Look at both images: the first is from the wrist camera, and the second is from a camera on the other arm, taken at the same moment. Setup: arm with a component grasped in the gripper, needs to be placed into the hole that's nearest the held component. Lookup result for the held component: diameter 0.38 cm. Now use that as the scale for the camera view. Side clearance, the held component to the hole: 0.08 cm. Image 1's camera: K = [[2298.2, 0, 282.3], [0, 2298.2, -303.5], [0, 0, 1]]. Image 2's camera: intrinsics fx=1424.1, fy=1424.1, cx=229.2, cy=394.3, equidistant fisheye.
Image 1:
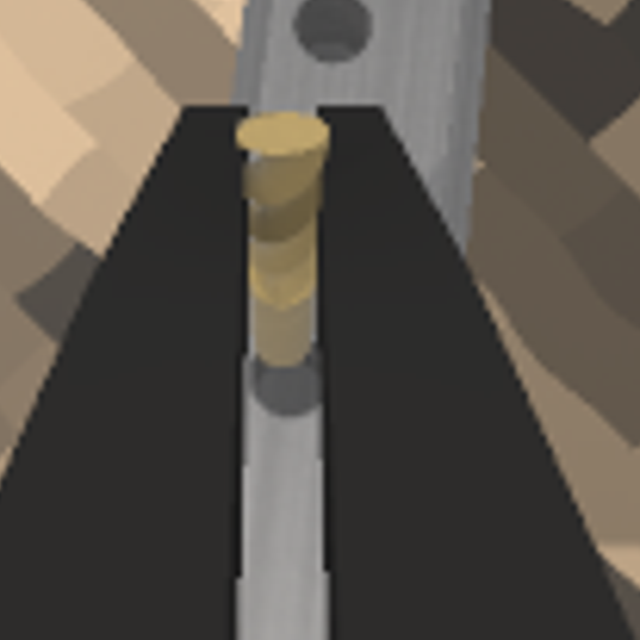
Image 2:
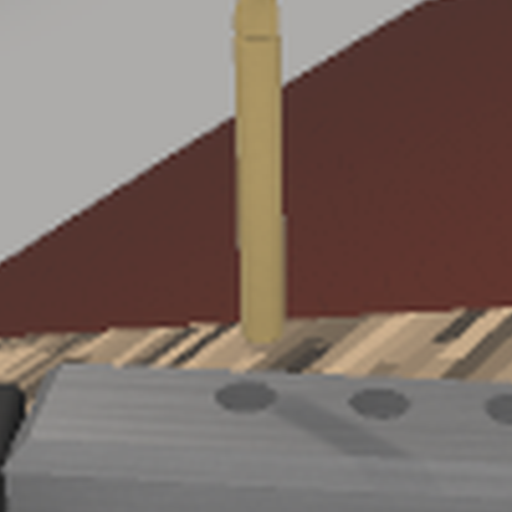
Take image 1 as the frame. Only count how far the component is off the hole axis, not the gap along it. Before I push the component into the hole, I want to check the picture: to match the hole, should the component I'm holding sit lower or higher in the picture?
lower
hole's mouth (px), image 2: (246, 395)
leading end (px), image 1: (282, 338)
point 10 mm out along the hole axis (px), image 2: (244, 299)
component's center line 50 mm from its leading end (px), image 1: (282, 194)
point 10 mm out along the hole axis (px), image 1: (290, 356)
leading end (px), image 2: (263, 335)
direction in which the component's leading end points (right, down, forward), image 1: [0.00, 0.39, 0.92]
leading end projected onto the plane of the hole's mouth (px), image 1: (282, 350)
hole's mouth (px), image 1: (290, 374)
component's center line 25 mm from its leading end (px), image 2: (257, 71)
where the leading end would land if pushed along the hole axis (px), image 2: (264, 392)
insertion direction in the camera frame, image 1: [0.00, 0.39, 0.92]

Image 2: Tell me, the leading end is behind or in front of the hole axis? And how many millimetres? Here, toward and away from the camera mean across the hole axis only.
behind, 0.5 mm
